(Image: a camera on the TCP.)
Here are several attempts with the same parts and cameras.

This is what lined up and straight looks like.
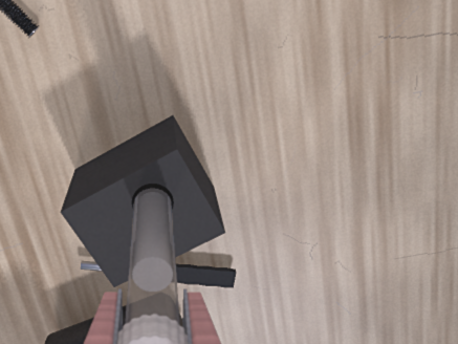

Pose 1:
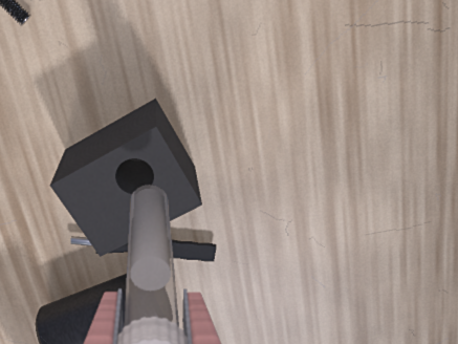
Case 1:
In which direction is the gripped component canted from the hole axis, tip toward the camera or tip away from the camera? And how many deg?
toward, 1 deg
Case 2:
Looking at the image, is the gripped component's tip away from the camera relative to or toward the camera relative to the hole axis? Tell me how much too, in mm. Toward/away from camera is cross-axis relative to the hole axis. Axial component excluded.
0 mm
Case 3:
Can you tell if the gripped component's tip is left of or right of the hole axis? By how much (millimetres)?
right, 5 mm
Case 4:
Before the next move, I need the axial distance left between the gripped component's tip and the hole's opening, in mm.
19 mm

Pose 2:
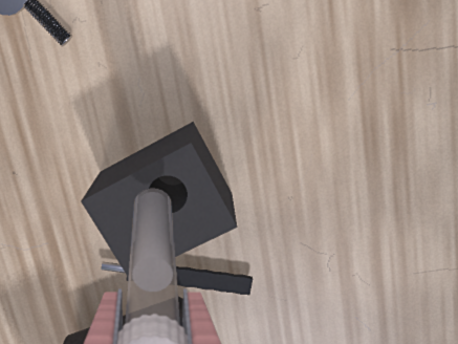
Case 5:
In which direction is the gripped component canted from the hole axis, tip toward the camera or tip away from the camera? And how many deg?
toward, 5 deg
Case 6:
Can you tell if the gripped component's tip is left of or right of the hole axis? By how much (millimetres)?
left, 4 mm
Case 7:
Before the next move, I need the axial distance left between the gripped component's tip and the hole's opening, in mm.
11 mm

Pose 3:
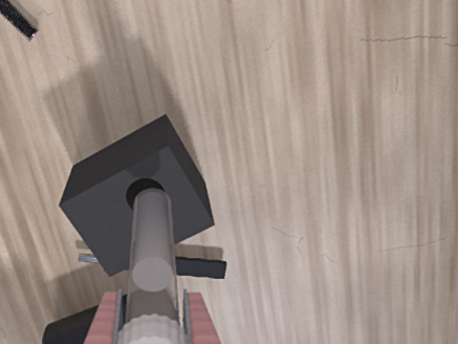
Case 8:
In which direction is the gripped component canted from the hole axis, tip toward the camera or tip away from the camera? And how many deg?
0 deg
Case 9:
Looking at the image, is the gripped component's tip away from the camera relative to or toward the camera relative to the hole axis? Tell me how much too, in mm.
toward, 3 mm
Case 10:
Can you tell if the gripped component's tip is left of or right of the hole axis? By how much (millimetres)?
right, 2 mm
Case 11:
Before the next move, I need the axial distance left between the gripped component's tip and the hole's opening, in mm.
12 mm

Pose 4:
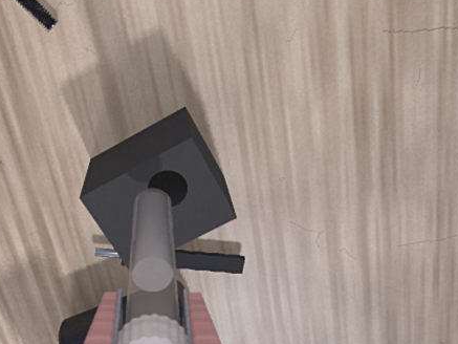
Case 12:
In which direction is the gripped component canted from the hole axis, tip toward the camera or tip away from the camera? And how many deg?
0 deg
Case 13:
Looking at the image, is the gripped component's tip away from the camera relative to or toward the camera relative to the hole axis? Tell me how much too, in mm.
0 mm
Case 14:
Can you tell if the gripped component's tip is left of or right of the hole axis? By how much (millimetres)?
left, 5 mm
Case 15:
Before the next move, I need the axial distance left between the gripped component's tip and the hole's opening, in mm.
11 mm

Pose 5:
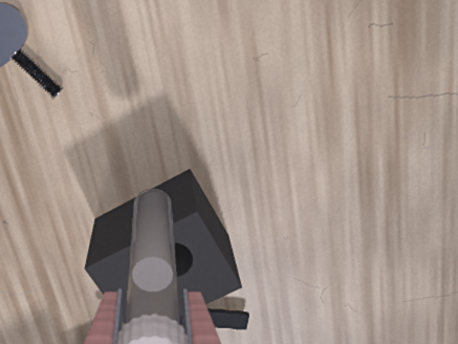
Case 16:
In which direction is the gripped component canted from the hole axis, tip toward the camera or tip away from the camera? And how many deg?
0 deg
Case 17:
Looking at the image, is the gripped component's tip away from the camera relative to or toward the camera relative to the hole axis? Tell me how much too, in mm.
toward, 21 mm
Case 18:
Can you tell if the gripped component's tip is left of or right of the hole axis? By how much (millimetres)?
left, 6 mm
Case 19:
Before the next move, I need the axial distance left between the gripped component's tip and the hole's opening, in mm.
0 mm

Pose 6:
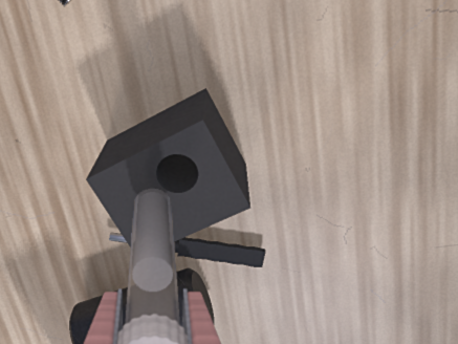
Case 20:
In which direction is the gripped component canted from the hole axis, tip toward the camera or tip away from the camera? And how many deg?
away, 2 deg
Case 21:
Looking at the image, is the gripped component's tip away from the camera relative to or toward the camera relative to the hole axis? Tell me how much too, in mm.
away, 10 mm
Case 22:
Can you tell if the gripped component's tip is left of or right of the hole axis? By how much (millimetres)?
left, 5 mm
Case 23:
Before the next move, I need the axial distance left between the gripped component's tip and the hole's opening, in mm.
5 mm
